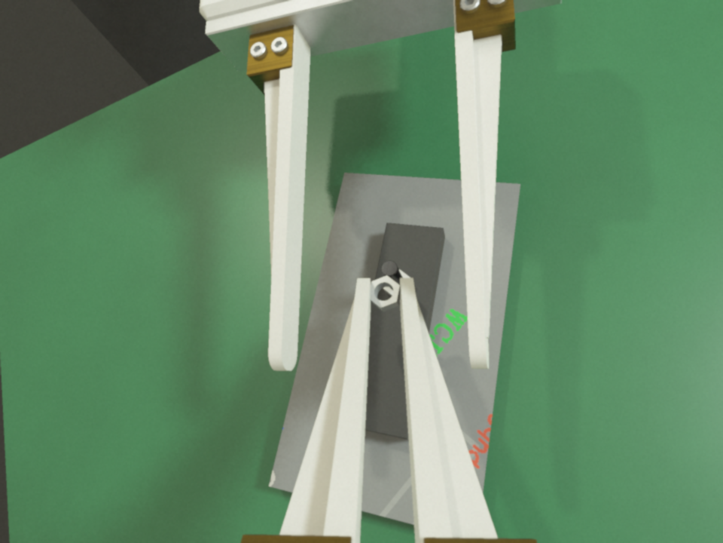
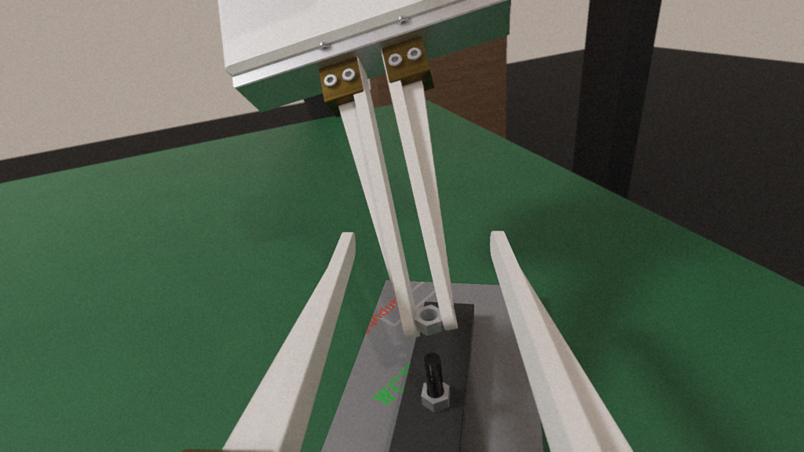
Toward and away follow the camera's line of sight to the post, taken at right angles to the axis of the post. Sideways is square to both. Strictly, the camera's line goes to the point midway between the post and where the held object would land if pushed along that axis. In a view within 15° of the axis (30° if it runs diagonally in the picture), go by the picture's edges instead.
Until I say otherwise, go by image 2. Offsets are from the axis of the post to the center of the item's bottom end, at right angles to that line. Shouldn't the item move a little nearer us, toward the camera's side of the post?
Yes
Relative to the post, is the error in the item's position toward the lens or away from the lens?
Away from the lens
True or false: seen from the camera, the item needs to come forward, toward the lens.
True
